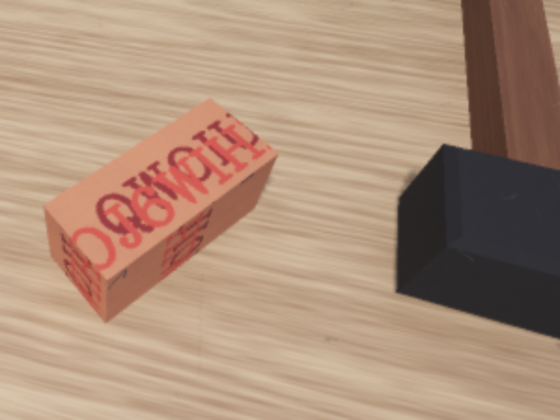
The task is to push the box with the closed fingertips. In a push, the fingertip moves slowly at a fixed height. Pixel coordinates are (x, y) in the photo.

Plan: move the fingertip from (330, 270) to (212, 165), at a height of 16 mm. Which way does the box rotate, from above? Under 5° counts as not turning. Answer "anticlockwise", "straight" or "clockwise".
anticlockwise
